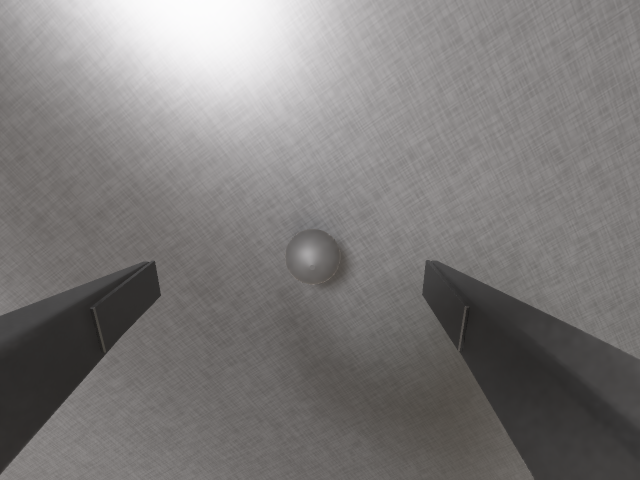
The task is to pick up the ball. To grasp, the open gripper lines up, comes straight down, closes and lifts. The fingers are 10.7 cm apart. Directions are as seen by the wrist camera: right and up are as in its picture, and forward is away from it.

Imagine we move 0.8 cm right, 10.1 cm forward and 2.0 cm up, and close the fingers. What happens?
It slips out as the fingers close.
